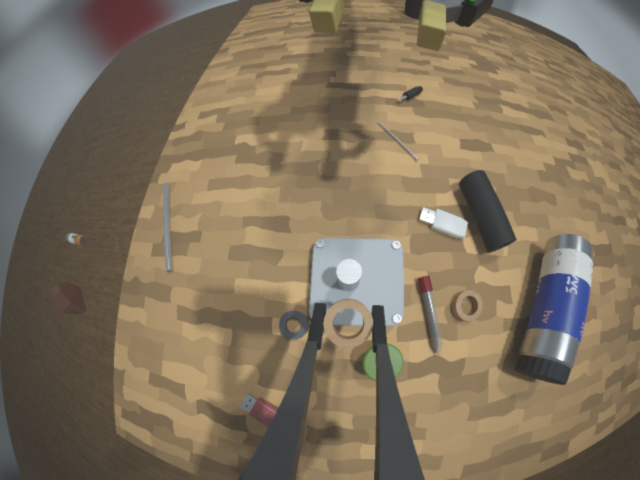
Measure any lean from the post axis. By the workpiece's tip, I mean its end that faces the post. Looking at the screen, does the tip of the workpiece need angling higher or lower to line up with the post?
Lower
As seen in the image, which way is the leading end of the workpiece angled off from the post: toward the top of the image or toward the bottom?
top
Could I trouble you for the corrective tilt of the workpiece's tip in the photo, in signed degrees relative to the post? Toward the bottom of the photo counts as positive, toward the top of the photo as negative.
+10°
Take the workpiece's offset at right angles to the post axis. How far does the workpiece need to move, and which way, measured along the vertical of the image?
30 mm toward the top
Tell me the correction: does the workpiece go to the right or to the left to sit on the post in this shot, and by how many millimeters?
To the right, 1 millimeter
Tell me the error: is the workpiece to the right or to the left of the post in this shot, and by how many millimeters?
To the left, 1 millimeter
